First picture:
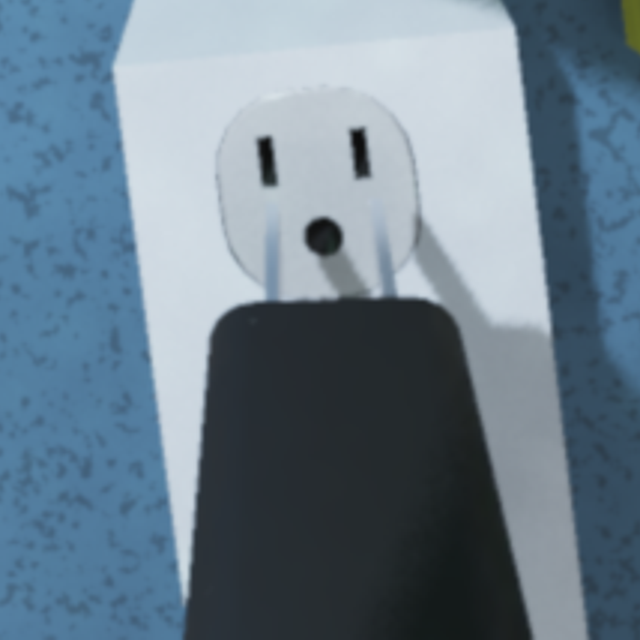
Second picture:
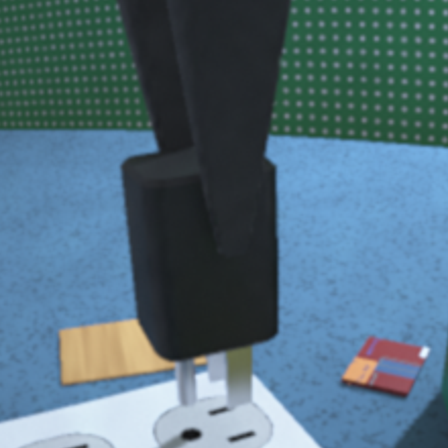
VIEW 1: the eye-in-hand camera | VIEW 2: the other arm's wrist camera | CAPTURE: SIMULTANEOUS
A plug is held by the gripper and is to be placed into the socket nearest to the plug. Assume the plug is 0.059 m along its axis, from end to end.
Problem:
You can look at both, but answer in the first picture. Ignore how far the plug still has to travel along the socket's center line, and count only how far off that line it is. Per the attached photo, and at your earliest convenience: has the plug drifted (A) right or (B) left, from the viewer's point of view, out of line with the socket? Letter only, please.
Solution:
A
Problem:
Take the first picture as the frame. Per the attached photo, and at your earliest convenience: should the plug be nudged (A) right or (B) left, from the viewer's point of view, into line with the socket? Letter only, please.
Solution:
B
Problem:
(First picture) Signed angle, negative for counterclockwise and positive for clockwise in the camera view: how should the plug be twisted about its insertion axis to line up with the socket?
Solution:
-3°
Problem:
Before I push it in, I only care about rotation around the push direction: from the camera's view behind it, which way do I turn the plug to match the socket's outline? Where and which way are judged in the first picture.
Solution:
Counterclockwise
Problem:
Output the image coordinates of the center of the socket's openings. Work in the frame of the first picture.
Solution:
[318, 194]
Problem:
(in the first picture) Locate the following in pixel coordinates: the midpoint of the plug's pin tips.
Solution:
[328, 264]
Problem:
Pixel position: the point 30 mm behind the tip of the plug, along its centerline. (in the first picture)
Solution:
[351, 569]
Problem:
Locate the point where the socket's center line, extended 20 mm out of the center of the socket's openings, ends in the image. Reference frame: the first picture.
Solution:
[327, 336]
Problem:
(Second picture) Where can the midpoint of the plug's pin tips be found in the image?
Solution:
[210, 396]
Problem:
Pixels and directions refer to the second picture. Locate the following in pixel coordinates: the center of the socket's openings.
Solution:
[212, 428]
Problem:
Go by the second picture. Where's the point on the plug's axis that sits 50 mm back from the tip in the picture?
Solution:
[198, 200]
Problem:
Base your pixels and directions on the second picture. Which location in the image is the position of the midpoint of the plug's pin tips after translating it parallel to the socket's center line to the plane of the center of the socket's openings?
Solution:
[212, 430]
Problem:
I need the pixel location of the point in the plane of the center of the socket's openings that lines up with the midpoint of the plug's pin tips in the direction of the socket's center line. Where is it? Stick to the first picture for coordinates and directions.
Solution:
[323, 197]
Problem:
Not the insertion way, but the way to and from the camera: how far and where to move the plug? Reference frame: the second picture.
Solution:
1 mm farther from the camera
